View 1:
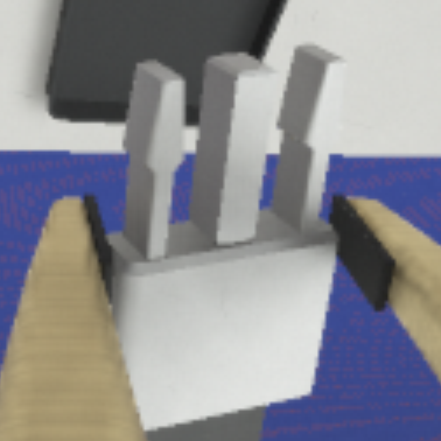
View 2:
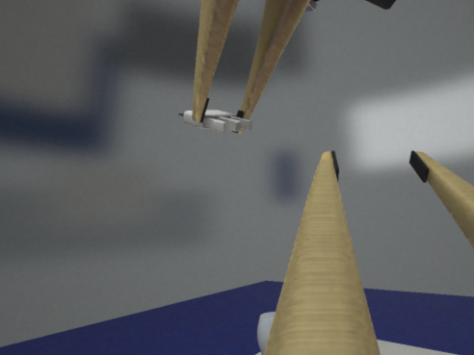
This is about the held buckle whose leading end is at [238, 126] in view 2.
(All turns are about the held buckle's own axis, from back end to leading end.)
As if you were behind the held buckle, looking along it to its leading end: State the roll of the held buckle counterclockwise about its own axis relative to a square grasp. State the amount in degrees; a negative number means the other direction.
-18

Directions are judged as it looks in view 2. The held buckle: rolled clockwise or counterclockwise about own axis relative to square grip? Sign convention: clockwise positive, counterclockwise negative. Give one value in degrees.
-18

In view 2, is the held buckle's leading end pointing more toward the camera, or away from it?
Toward

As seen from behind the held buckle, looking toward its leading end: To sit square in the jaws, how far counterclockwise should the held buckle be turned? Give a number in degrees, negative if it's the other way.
+18
